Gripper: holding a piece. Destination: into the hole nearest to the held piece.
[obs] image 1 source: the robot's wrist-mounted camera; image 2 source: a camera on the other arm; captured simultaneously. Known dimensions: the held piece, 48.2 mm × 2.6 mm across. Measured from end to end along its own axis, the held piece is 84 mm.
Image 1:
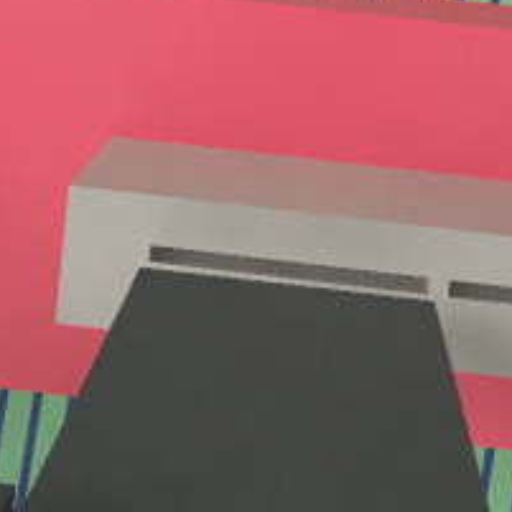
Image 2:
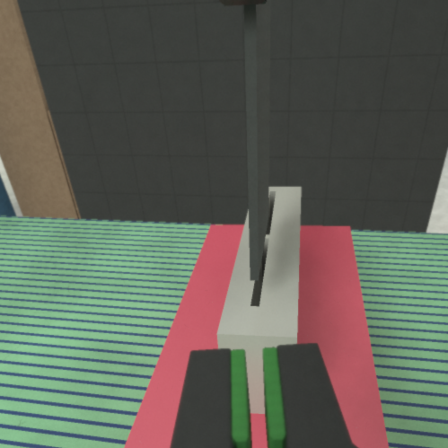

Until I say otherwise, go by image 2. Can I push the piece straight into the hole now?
Yes. It's lined up and straight, so push it straight in.
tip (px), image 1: (285, 291)
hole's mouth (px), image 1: (288, 269)
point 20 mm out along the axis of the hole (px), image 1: (283, 318)
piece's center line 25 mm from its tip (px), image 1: (278, 362)
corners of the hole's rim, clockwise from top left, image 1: (150, 245), (430, 277), (428, 294), (148, 261)
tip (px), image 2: (260, 245)
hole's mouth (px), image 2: (260, 268)
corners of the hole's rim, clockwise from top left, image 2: (262, 238), (269, 238), (259, 306), (250, 306)
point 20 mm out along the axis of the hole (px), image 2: (260, 216)
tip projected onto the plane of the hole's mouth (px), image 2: (260, 268)
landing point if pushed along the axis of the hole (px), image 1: (288, 269)
